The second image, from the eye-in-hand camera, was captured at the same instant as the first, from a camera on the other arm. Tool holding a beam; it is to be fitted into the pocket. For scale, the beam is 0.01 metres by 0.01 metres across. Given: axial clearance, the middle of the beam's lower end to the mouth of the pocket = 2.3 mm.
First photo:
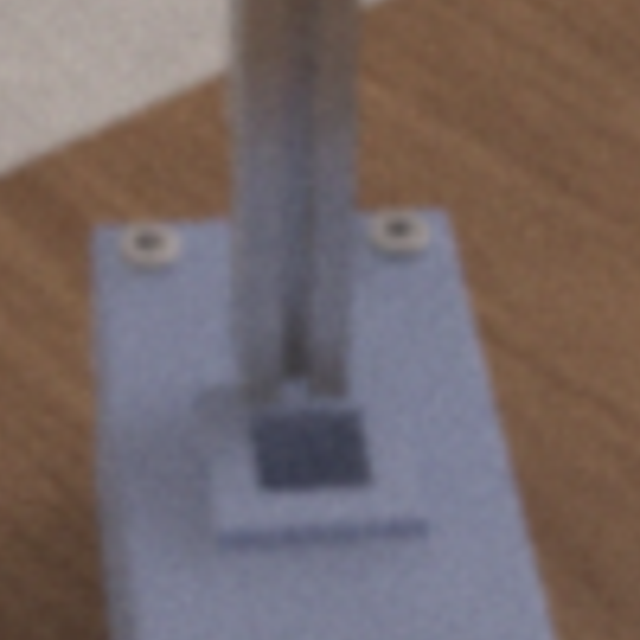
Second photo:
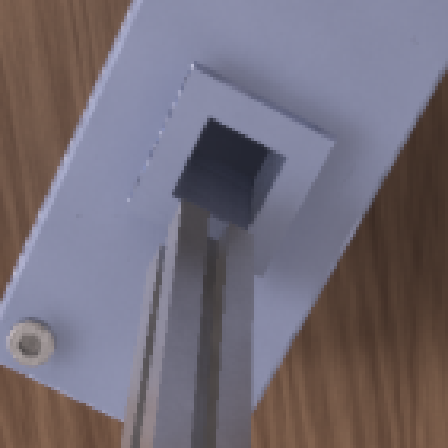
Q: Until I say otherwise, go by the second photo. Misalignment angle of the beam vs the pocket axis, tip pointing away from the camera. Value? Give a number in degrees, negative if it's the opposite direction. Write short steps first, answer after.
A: If it were straight, the beam would be seen about 21° from end-on
It's seen about 20° from end-on
Its back end leans 21 - 20 = 1° toward the camera, so its tip points away from the camera
=> 1
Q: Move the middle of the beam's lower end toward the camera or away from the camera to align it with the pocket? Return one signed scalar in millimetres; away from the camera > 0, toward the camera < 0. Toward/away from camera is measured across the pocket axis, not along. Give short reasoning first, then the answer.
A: The second photo: tip at [200, 252], pocket at [228, 176]
The first photo: tip at [288, 365], pocket at [310, 450]
Let g be the gap along the axis, d the offset away from the second photo's camera, and s the offset to the right in the second photo
s ≈ -1.8 mm
In the second photo it looks 9.3 mm out along the axis: 0.32 g + 0.95 d + 0.01 s = 9.3
In the first photo it looks 7.9 mm out along the axis: 0.72 g + 0.62 d - 0.3 s = 7.9
Solving: g = 2.5 mm, d = 9.0 mm
=> -9.0
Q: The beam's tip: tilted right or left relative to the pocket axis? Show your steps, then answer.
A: Tip at [200, 252]
50 mm back along its center line: [185, 431]
If it were straight, that would be at [167, 436]
The difference has a component of 16.6 px right
At about 9.9 px/mm, that's 16.6 / 9.9 = 1.7 mm
Its back end leans asin(1.7 / 50) = 2° that way, so its tip points left
=> left
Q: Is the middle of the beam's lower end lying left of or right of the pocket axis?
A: left
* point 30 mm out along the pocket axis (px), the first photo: [322, 195]
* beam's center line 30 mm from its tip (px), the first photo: [291, 116]
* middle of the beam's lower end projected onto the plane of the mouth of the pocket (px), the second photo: [202, 245]
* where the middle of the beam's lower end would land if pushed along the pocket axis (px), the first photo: [288, 383]
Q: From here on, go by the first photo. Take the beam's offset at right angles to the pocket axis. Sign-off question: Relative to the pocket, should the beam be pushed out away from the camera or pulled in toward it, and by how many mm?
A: In toward the camera, 9.0 mm
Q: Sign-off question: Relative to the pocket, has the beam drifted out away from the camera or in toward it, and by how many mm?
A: Out away from the camera, 9.0 mm
